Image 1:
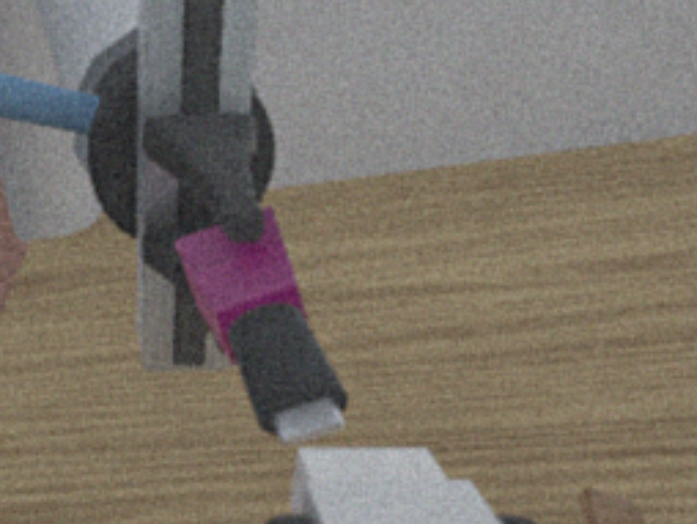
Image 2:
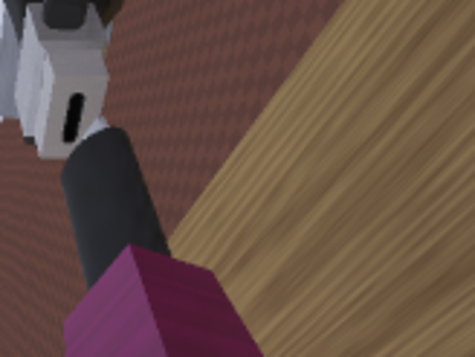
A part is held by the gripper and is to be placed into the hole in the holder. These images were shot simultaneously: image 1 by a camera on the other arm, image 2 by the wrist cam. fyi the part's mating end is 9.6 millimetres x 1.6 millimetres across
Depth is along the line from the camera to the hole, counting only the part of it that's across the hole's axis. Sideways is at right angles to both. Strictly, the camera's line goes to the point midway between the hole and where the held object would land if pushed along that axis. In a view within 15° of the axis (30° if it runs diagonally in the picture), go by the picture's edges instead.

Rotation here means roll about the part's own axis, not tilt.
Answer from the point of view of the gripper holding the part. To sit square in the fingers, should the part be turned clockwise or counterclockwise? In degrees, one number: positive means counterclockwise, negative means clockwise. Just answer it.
+20.1
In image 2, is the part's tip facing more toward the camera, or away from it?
away
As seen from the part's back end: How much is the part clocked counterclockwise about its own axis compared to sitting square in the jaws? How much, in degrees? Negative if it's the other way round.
-20.1
